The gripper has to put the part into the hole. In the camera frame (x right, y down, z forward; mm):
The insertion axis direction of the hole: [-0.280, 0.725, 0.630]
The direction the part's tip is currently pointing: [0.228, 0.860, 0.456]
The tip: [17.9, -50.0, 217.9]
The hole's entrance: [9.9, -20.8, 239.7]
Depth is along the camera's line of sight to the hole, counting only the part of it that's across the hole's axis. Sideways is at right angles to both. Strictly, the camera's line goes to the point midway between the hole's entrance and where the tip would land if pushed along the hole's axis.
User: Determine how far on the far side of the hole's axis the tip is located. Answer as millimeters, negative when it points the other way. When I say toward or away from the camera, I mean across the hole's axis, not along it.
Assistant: +2.0
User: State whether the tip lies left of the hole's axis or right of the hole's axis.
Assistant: Left
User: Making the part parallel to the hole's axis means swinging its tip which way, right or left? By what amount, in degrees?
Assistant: 32° left
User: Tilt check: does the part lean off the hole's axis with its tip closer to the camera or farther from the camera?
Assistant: Closer
